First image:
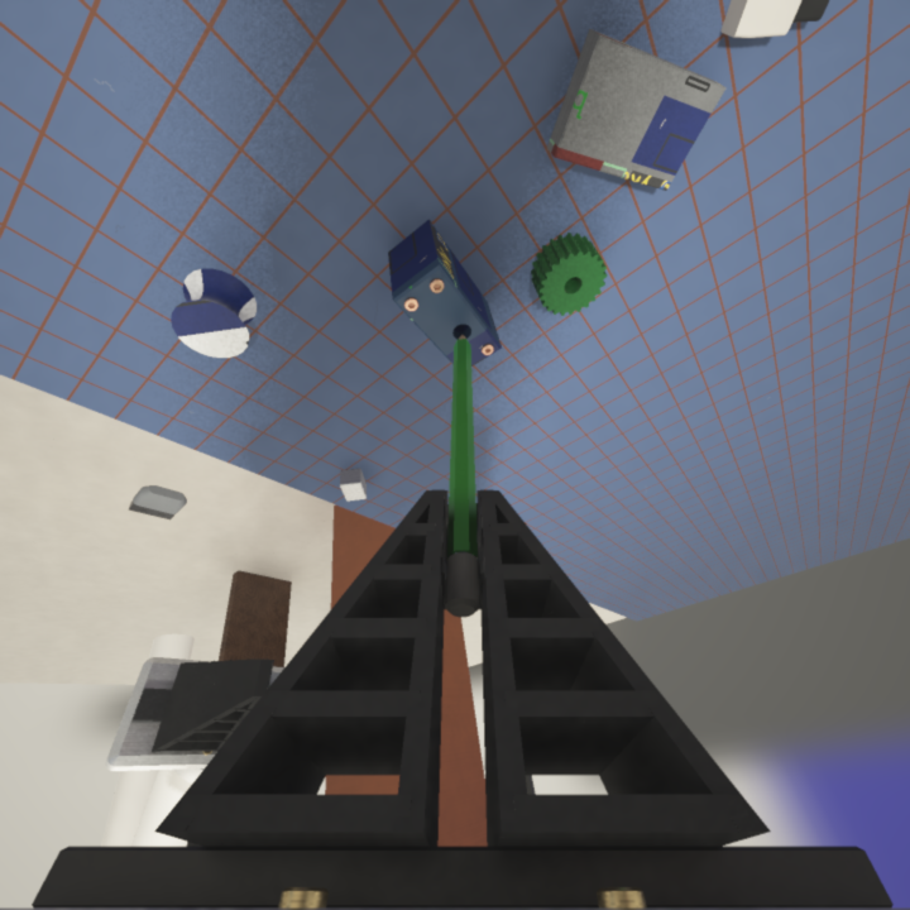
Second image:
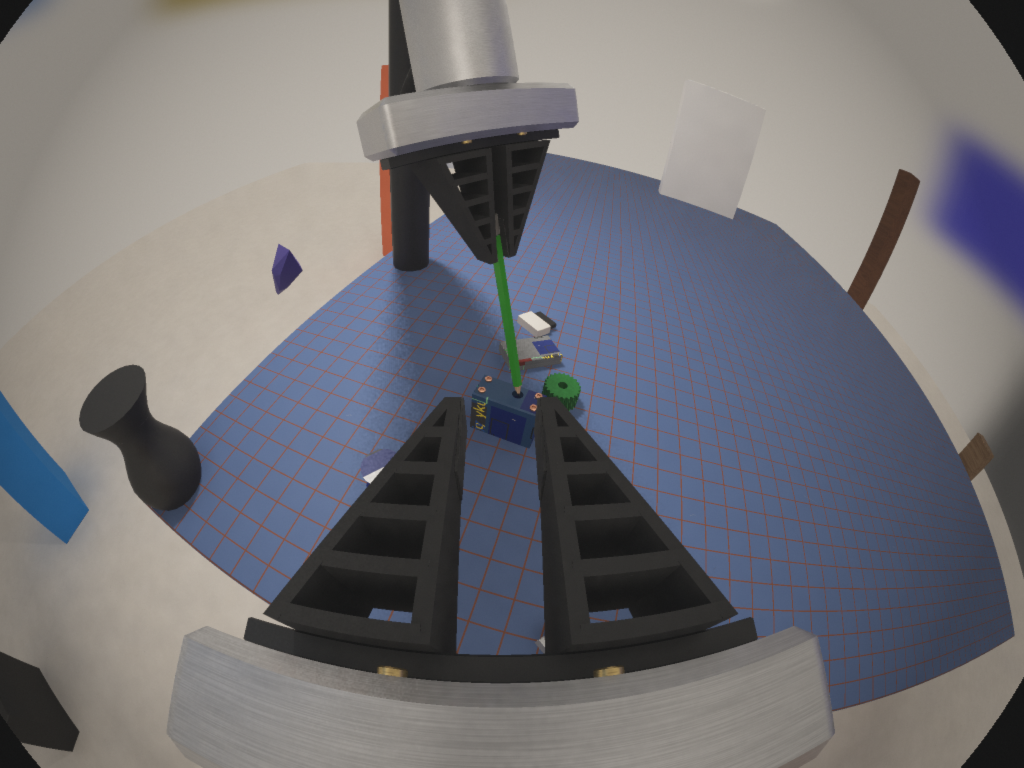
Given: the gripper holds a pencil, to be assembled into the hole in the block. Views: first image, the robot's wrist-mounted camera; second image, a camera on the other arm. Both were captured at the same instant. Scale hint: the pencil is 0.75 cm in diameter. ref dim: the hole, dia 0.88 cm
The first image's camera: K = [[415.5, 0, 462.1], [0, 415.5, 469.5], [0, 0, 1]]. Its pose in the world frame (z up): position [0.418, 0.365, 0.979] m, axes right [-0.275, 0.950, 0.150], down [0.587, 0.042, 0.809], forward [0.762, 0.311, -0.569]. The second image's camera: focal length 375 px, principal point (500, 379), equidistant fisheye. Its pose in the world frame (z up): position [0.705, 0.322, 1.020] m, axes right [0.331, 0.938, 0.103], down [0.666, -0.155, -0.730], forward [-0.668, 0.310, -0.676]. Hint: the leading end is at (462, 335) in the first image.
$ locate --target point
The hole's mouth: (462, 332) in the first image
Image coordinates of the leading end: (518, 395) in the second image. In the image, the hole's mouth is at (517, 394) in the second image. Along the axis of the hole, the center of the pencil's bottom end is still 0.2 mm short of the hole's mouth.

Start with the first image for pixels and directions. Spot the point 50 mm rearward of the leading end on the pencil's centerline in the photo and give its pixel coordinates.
(462, 393)

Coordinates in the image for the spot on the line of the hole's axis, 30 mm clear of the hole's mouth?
(473, 376)

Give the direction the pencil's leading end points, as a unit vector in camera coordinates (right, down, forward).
[0.00, -0.68, 0.74]

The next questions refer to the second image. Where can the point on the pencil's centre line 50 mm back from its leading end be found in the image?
(510, 339)

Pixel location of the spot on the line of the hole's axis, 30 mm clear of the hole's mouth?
(523, 364)

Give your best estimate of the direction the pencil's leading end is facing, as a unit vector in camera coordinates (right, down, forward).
[0.14, 0.78, 0.61]

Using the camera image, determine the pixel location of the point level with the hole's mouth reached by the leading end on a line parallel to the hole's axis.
(518, 395)

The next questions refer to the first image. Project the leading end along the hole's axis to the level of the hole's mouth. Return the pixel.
(462, 334)

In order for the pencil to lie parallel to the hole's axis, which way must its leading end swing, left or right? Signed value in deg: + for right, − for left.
-5.8

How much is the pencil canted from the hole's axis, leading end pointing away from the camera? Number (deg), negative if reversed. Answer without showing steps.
13.9

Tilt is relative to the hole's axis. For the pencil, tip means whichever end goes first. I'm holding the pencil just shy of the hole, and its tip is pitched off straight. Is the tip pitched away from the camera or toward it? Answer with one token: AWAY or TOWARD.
AWAY

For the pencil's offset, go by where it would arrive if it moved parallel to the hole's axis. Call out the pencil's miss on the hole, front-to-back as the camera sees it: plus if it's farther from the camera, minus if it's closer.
+1.4 mm

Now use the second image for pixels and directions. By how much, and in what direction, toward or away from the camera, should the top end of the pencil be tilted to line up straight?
2.7° toward the camera

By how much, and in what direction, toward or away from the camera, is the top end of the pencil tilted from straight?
2.7° away from the camera
